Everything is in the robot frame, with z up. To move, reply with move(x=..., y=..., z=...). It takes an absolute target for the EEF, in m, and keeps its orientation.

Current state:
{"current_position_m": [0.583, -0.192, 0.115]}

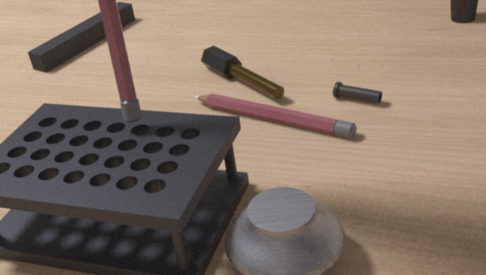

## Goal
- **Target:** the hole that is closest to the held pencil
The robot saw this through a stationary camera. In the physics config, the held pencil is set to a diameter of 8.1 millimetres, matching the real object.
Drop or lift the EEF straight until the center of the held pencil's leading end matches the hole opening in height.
move(x=0.583, y=-0.192, z=0.110)
